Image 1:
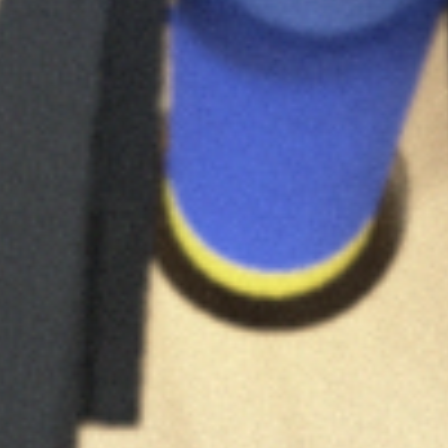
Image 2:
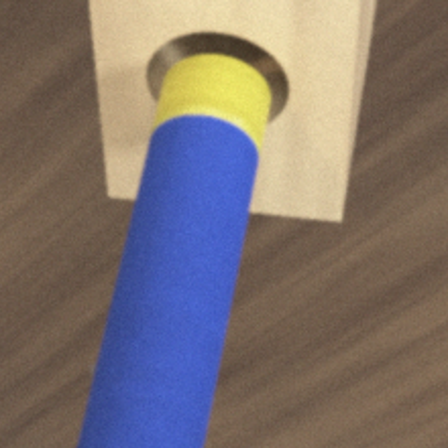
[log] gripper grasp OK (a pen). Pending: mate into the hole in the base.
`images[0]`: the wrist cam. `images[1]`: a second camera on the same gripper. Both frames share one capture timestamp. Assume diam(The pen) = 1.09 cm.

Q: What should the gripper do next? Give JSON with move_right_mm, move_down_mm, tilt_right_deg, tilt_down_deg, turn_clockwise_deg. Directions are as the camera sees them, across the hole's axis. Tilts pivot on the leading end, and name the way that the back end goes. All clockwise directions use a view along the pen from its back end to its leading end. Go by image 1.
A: {"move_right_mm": 0.1, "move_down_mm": 0.1, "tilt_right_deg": 0, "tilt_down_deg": 0, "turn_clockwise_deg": 0}
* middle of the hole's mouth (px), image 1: [273, 196]
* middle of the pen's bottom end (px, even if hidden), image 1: [271, 193]
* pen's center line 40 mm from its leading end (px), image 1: [298, 41]
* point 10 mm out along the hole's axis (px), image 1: [279, 164]
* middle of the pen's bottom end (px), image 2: [218, 86]
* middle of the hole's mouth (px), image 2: [217, 84]
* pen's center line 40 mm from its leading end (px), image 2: [146, 418]
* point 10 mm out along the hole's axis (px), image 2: [201, 160]
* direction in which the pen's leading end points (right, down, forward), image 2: [0.20, -0.85, 0.48]
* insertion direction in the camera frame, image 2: [0.20, -0.85, 0.48]
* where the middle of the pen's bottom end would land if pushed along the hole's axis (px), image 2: [218, 85]
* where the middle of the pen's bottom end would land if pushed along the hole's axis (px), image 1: [271, 194]
